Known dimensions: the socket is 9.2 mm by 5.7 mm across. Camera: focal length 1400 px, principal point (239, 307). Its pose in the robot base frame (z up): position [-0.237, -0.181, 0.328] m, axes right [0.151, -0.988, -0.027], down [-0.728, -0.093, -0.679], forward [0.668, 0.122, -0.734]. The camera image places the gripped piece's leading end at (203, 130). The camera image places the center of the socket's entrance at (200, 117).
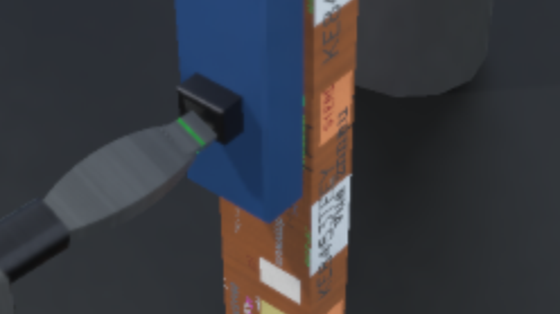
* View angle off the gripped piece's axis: 60.2°
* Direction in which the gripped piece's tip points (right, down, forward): [0.73, -0.51, 0.46]
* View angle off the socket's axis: 56.4°
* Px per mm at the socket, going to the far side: 2.6
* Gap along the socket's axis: 3 mm
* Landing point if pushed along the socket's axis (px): (211, 124)
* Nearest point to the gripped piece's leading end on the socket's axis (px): (191, 123)
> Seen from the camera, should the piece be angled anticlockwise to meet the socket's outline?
Yes
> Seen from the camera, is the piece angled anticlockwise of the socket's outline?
No
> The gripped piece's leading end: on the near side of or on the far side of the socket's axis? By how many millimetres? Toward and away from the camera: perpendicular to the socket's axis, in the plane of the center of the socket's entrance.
Near side, 2 mm
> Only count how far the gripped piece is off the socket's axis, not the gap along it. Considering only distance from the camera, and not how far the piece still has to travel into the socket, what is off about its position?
It is too close to the camera
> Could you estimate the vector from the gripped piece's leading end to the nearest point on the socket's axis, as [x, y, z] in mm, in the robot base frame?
[1.7, 2.7, 0.2]
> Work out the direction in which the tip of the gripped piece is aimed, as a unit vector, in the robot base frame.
[0.79, -0.62, -0.01]
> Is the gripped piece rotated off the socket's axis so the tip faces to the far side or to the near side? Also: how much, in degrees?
Near side, 3.5°
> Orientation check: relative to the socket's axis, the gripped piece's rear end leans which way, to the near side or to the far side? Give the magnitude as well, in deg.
Far side, 3.5°
